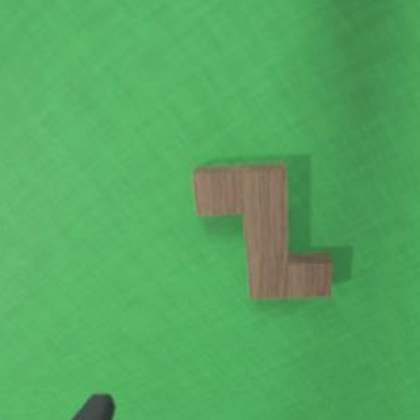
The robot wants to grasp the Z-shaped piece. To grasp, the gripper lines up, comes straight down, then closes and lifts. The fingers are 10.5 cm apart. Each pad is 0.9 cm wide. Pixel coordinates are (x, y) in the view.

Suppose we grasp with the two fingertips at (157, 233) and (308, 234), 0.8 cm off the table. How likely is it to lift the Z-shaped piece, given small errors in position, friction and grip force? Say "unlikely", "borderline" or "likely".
likely
